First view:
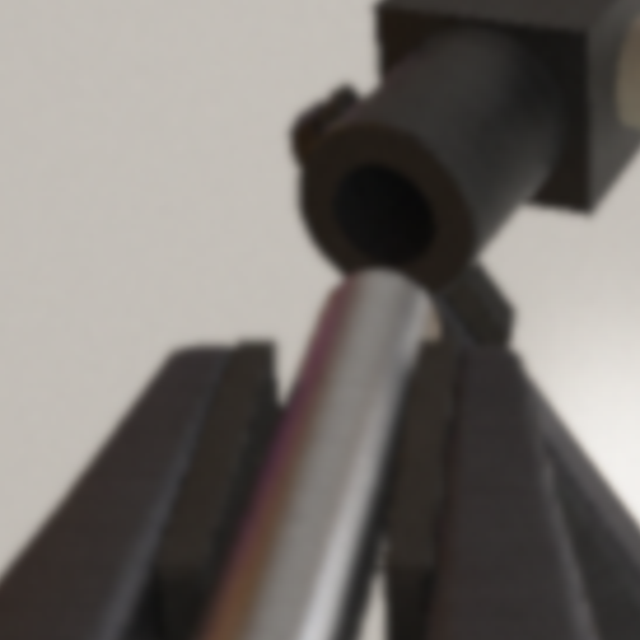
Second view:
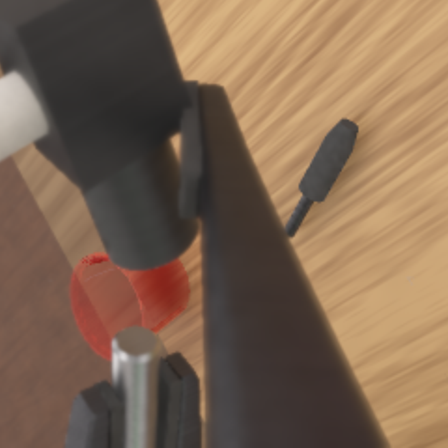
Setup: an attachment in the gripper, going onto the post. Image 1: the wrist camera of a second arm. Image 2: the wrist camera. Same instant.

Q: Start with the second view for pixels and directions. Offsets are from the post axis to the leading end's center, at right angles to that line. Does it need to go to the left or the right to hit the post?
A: left
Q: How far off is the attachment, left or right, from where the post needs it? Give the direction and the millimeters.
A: 2 mm right
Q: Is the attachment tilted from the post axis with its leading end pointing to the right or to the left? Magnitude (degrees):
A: right, 19°
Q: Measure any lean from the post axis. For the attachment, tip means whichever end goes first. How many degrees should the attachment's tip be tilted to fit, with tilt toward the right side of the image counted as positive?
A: -19°
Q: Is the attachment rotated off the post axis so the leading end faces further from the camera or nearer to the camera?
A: further
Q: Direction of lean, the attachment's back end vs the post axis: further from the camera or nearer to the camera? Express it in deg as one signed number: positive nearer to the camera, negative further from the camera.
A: 4
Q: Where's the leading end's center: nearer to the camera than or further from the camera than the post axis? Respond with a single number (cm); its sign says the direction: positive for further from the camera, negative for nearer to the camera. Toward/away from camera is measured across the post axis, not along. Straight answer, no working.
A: 0.1
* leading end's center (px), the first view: (384, 215)
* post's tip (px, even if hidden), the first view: (379, 322)
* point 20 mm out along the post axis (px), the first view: (416, 205)
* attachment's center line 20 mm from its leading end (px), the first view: (490, 102)
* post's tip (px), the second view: (136, 340)
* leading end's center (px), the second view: (153, 235)
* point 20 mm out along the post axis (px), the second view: (139, 232)
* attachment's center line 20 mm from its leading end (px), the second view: (110, 125)
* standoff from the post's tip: 1.9 cm
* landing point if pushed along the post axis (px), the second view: (149, 336)
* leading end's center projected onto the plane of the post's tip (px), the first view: (344, 326)
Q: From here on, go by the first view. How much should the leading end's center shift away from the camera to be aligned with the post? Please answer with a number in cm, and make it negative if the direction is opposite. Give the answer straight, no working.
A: -0.1
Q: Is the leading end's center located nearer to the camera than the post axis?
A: no
